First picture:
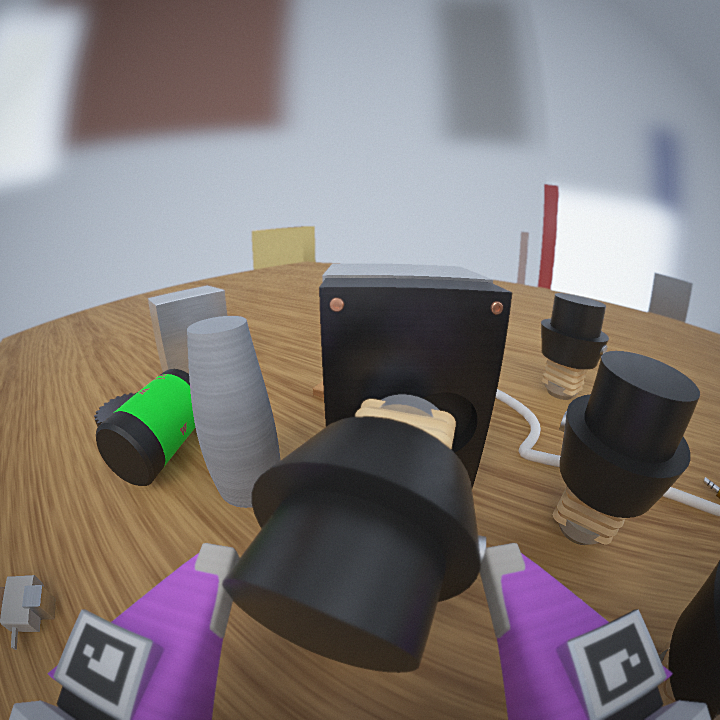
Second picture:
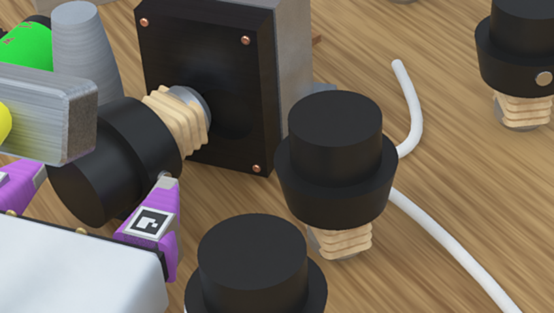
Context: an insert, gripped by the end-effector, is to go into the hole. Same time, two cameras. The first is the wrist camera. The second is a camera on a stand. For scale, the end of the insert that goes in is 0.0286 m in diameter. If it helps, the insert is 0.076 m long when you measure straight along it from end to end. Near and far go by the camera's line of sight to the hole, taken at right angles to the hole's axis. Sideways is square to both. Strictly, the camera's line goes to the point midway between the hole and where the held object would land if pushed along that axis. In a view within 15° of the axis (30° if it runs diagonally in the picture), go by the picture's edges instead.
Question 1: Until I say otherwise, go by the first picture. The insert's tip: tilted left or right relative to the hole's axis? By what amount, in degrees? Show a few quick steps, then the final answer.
Tip at (410, 423)
50 mm back along its center line: (360, 541)
If it were straight, that would be at (437, 544)
The difference has a component of 73.1 px left
At about 4.34 px/mm, that's 73.1 / 4.34 = 16.8 mm
Its rear end leans asin(16.8 / 50) = 20° that way, so its tip points right
=> right, 20 deg

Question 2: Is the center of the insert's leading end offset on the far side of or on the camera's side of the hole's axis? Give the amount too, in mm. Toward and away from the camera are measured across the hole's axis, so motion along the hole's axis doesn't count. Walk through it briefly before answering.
The first picture: tip at (410, 423), hole at (439, 427)
The second picture: tip at (194, 106), hole at (225, 114)
Let g be the gap along the axis, d the offset away from the first picture's camera, and s the offset to the right in the first picture
s ≈ -9.7 mm
In the first picture it looks -4.9 mm out along the axis: 0.61 g + 0.79 d + 0.05 s = -4.9
In the second picture it looks -14.2 mm across the axis (right is positive): 0.79 d + 0.61 s = -14.2
Solving: g = 6.3 mm, d = -10.5 mm
=> camera's side, 10.5 mm

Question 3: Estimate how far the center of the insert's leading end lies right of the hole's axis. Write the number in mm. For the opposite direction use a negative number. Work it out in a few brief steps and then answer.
Tip at (410, 423), hole at (439, 427)
Gap along the axis ≈ 6.4 mm
Pushed straight in, it lands at (408, 413)
Its miss has a component of 26.1 px left
Scale that way ≈ 2.69 px/mm
Offset = 26.1 / 2.69 = 9.7 mm
=> -9.7
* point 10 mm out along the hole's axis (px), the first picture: (445, 443)
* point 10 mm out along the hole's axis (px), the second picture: (216, 126)
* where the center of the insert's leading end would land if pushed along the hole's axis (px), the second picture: (200, 99)
